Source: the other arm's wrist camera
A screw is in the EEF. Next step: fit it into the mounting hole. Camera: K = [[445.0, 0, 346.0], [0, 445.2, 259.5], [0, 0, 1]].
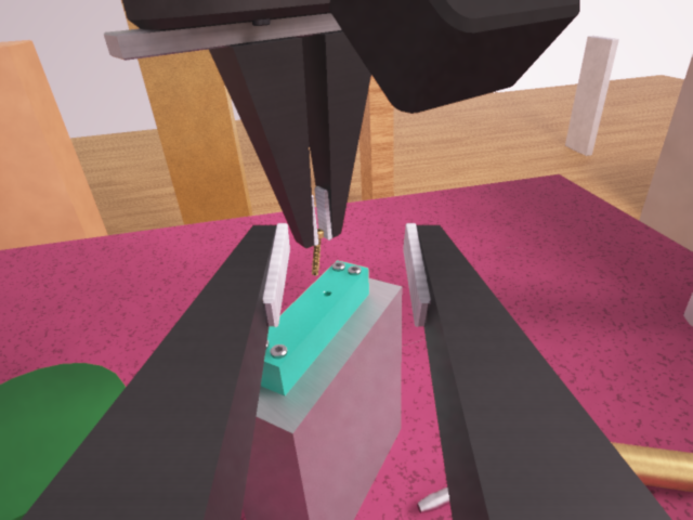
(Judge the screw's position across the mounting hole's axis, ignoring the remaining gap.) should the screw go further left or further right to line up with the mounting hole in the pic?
further right

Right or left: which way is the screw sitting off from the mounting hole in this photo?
left

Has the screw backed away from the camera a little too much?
Yes

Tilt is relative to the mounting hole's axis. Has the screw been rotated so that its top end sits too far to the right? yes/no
yes

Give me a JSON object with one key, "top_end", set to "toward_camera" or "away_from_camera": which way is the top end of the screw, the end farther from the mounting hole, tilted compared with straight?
{"top_end": "away_from_camera"}

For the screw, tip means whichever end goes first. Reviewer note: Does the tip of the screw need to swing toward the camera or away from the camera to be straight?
The tip needs to swing 6° away from the camera.
